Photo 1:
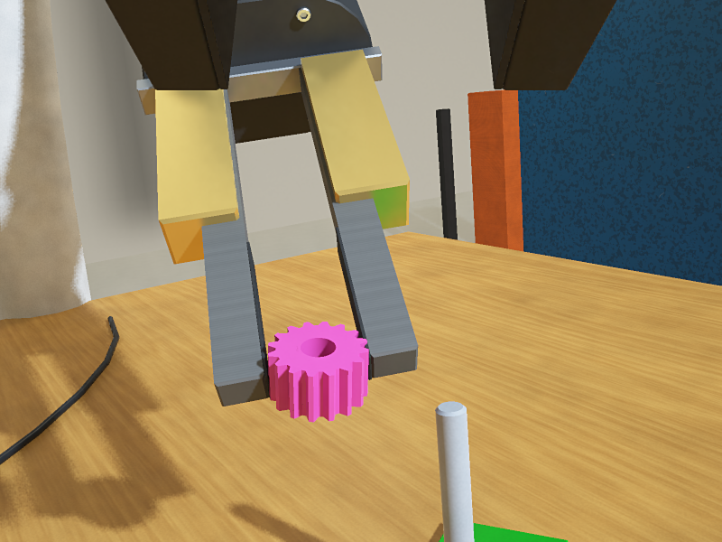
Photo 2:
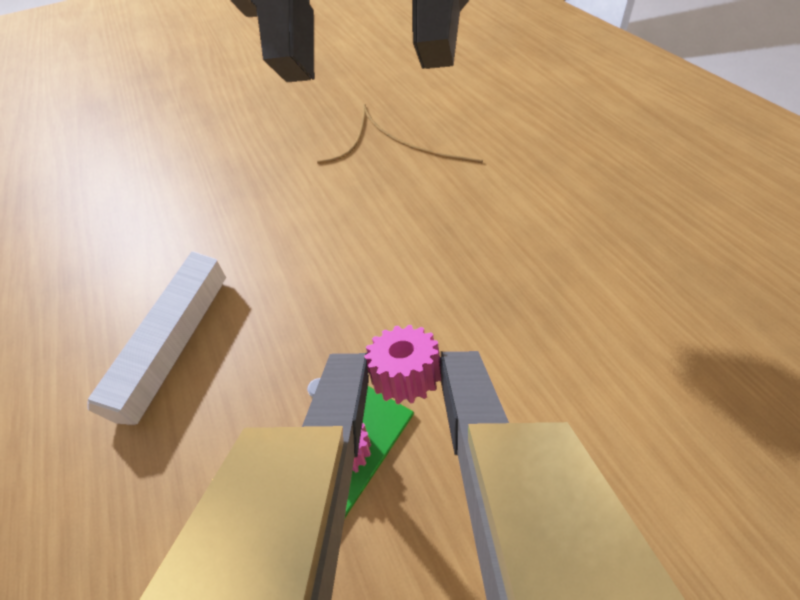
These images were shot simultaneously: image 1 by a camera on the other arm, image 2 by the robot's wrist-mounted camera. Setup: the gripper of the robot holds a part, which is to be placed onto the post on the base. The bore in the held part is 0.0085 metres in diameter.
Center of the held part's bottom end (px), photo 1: (318, 391)
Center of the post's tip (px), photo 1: (450, 406)
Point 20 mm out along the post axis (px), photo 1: (445, 331)
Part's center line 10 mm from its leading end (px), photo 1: (318, 356)
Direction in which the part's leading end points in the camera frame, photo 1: [-0.02, 0.89, 0.45]
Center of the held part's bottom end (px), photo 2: (406, 376)
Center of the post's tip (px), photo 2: (317, 386)
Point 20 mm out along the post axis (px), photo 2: (305, 357)
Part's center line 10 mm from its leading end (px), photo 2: (402, 355)
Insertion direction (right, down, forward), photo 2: [0.07, 0.62, 0.78]
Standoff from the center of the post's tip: 8 mm
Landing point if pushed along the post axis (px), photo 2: (408, 388)
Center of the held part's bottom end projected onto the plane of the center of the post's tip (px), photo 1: (321, 421)

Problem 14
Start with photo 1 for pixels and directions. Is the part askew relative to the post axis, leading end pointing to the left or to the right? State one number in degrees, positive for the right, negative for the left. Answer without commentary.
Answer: -6.0

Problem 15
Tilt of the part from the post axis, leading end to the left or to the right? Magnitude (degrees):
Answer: Left, 6.0°

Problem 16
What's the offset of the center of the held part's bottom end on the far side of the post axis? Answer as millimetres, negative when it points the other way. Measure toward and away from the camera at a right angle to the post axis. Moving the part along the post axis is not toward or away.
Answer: -2

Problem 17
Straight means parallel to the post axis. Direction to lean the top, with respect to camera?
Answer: Away from the camera.

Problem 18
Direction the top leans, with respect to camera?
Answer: Toward the camera.

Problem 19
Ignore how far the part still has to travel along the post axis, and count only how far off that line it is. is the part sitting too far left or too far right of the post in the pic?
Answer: too far left

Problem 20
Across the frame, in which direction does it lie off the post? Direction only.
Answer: left

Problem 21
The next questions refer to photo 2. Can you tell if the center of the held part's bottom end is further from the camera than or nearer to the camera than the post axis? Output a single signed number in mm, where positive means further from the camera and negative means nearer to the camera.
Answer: -11

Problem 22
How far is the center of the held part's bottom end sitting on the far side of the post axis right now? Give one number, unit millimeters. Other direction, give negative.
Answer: -11

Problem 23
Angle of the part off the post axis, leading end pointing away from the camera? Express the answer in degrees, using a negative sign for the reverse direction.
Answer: -14.5
